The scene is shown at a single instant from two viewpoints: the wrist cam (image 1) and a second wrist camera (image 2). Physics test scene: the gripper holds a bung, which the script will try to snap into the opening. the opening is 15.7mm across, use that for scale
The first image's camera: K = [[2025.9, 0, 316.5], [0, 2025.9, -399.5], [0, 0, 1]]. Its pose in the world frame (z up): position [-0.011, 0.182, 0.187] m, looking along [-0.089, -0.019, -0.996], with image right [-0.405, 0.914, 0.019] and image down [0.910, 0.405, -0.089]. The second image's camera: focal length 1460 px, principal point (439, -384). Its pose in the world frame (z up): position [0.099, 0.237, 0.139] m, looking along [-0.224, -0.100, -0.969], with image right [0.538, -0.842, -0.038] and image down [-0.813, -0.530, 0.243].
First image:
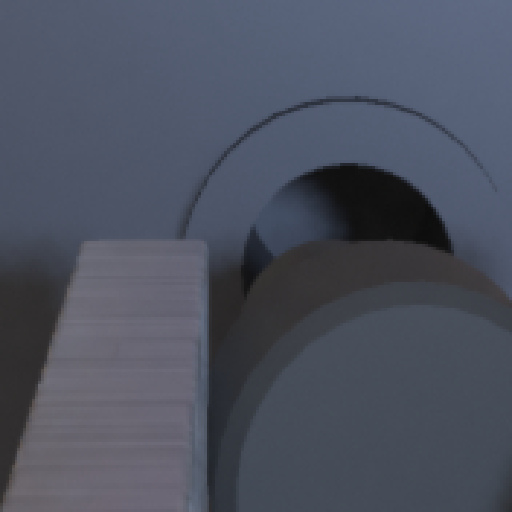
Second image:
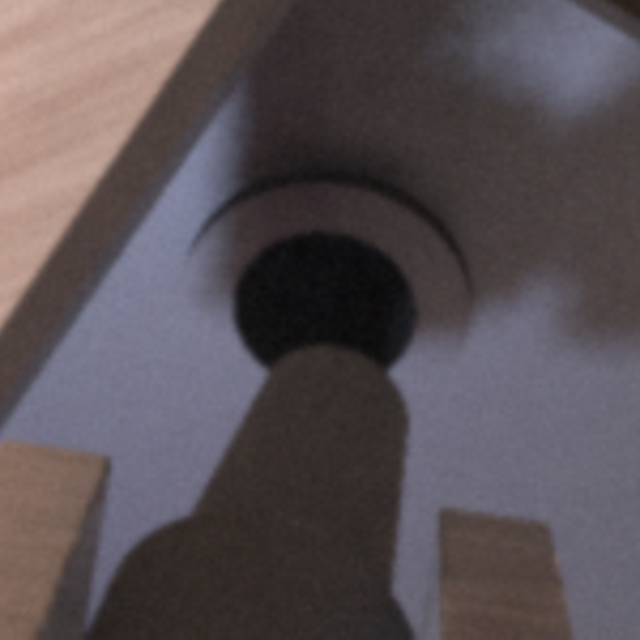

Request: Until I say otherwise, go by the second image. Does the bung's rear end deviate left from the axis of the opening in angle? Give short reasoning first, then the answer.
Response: Leading end at (333, 413)
10 mm back along its center line: (300, 519)
If it were straight, that would be at (318, 524)
The difference has a component of 18.3 px left
At about 14.38 px/mm, that's 18.3 / 14.38 = 1.3 mm
Its rear end leans asin(1.3 / 10) = 7° that way, so its leading end points right
So: Yes

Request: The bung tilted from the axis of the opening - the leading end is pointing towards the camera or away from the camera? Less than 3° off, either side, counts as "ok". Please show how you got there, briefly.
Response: If it were straight, the bung would be seen about 43° from end-on
It's seen about 43° from end-on
Its rear end leans 43 - 43 = 0°
So: ok

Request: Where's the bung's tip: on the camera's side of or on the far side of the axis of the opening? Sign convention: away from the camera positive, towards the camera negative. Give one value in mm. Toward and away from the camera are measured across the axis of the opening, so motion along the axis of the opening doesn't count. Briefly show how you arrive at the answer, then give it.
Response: The second image: leading end at (333, 413), opening at (324, 312)
The first image: leading end at (326, 327), opening at (348, 272)
Let g be the gap along the axis, d the offset away from the second image's camera, and s the offset to the right in the second image
s ≈ 2.0 mm
In the second image it looks 6.8 mm out along the axis: 0.64 g + 0.77 d - 0.01 s = 6.8
In the first image it looks 3.3 mm out along the axis: 0.23 g - 0.96 d - 0.14 s = 3.3
Solving: g = 11.8 mm, d = -0.9 mm
So: -0.9

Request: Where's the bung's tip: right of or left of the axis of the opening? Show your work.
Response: Leading end at (333, 413), opening at (324, 312)
Gap along the axis ≈ 11.6 mm
Pushed straight in, it lands at (348, 306)
Its miss has a component of 23.3 px right
Scale that way ≈ 11.91 px/mm
Offset = 23.3 / 11.91 = 2.0 mm
So: Right
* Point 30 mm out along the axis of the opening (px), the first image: (366, 395)
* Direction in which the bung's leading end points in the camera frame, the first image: [-0.15, 0.08, 0.99]
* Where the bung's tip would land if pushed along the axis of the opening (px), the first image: (322, 285)

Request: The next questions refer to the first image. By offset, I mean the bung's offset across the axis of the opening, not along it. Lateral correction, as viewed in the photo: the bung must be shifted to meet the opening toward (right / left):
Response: Right

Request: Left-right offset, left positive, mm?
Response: 1.9 mm

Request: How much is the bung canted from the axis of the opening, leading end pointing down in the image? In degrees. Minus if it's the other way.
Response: -1

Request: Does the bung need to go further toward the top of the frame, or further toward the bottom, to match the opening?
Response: Further toward the top

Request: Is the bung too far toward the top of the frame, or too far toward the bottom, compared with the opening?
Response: Too far toward the bottom
